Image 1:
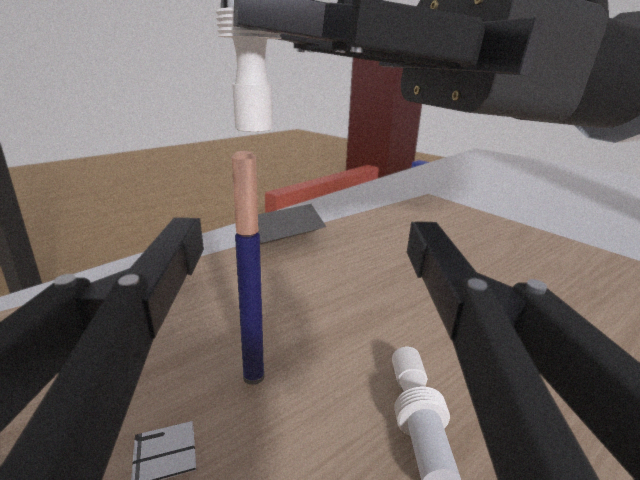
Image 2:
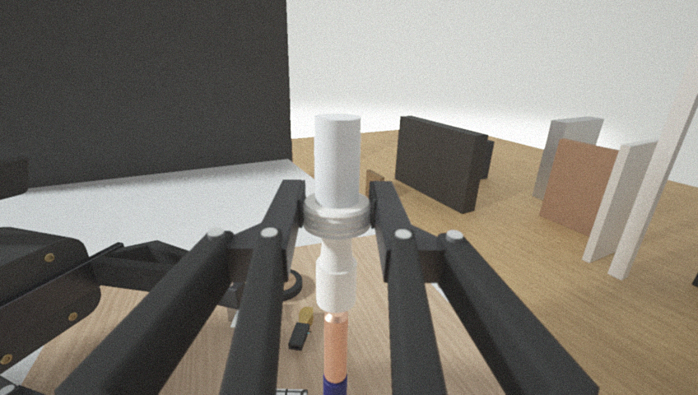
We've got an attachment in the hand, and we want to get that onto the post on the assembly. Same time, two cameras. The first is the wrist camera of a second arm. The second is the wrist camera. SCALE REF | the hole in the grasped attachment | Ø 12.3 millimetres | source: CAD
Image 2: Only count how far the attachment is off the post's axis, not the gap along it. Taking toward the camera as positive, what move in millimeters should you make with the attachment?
-5.4 mm
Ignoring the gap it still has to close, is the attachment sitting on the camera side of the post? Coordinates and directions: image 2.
Yes
